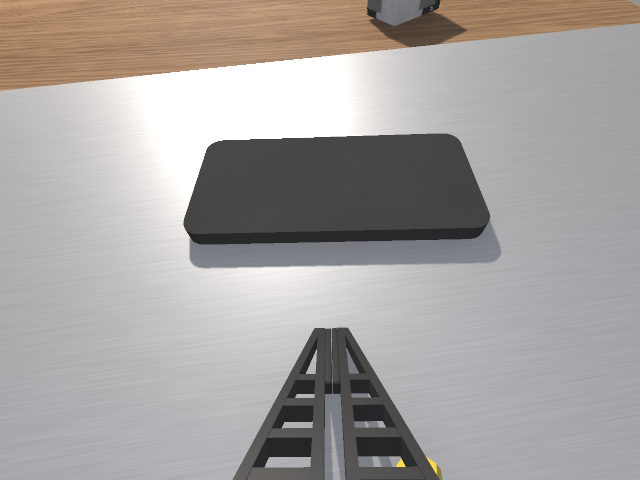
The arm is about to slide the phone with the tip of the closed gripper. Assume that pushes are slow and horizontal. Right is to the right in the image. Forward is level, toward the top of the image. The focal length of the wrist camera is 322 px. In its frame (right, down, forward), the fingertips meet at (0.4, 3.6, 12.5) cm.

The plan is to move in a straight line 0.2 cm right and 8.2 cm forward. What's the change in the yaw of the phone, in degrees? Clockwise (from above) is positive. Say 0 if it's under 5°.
0
